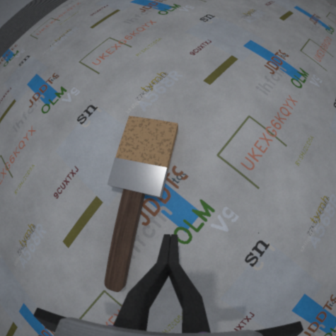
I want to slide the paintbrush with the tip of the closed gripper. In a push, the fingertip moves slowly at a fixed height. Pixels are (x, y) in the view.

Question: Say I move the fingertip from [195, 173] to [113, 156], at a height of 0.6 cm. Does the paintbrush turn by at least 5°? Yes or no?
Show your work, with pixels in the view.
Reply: In the view, it goes mostly left.
The center of mass is at [135, 186].
The push's line passes above the center of mass.
Pushing left, above the center of mass, turns it counterclockwise.
Answer: Yes
